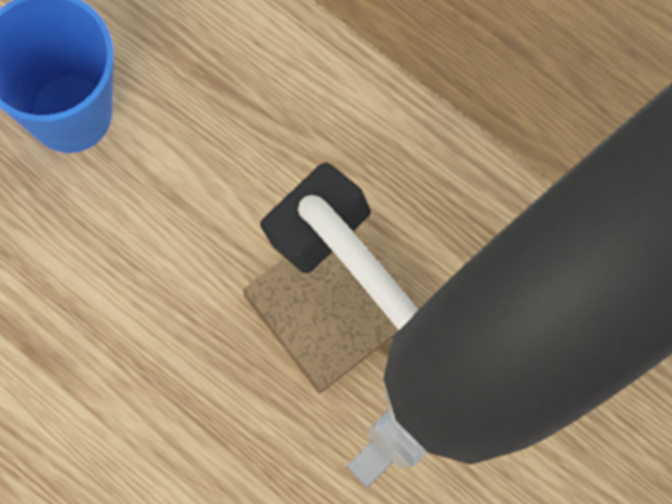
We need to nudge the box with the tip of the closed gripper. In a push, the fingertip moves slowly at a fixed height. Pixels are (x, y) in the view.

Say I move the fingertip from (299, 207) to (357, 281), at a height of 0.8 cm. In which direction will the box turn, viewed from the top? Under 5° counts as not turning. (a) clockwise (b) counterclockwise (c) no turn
a

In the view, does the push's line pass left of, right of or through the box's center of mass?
Right of it

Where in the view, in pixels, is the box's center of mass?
(332, 303)

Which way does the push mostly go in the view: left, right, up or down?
down
